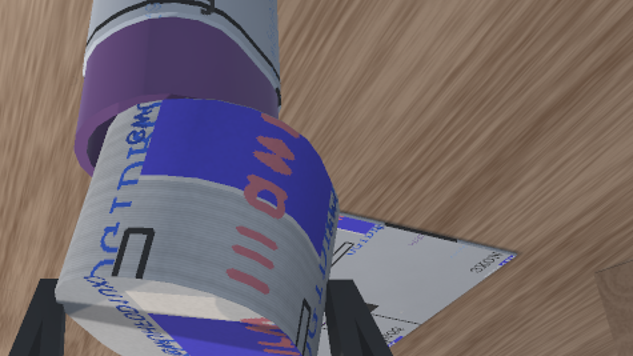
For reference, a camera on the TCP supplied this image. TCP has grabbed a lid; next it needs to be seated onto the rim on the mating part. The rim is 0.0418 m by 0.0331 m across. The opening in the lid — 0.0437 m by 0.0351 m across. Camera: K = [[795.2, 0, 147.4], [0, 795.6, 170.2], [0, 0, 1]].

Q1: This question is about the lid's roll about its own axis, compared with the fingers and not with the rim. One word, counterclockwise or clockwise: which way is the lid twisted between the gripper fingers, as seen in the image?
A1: counterclockwise
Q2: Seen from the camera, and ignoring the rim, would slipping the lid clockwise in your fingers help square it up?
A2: Yes
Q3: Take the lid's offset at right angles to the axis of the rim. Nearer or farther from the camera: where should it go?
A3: farther
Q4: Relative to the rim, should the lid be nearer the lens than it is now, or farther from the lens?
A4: Farther
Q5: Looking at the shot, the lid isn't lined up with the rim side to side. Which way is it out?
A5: Right
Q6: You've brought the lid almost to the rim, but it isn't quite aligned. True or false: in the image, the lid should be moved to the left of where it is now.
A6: True
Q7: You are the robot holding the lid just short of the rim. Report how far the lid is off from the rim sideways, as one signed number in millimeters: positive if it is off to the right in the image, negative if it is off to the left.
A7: +8.4 mm
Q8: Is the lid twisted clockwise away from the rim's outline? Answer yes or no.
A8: Yes
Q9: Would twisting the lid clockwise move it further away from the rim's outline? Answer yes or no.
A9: Yes
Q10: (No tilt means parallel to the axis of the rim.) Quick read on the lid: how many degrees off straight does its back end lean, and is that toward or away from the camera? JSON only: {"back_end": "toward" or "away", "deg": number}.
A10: {"back_end": "away", "deg": 7}
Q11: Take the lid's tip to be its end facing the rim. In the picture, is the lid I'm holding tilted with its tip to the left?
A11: No
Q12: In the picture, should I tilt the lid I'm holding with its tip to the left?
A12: Yes
